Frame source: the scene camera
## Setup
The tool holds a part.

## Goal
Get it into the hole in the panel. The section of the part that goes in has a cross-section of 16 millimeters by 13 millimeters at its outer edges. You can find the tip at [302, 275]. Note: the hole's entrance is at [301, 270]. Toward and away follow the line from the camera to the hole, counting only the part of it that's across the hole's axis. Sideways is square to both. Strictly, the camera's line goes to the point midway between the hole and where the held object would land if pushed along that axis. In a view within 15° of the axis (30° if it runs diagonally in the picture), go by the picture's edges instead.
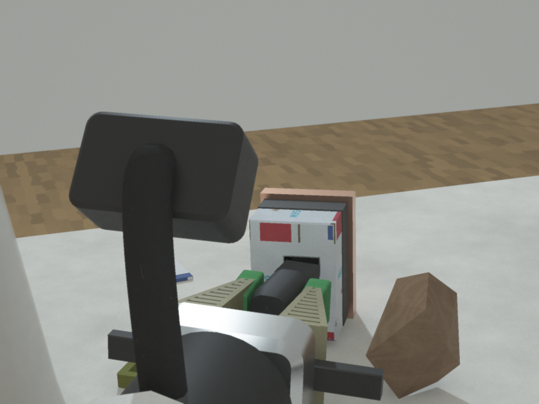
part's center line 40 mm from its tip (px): [273, 306]
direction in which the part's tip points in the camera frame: [0.32, -0.25, 0.91]
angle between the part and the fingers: 4.6°
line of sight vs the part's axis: 25.8°
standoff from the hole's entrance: 3.4 mm
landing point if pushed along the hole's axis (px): [304, 273]

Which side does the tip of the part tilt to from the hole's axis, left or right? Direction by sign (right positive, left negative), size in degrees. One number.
6.0

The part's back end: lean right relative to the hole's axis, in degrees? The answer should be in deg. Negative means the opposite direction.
-6.0
